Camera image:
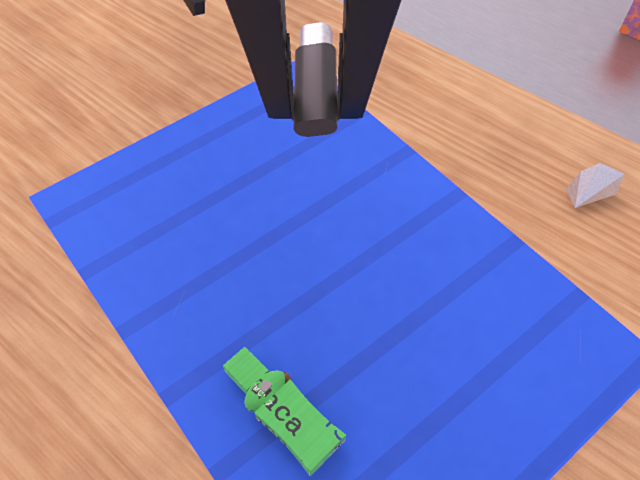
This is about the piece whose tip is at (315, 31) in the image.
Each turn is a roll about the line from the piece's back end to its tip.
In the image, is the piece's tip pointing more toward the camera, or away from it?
Away
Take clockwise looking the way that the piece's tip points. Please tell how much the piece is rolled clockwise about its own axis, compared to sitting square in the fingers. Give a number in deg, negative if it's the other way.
-12
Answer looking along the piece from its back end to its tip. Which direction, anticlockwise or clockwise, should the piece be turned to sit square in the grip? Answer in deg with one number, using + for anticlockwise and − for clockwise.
-12
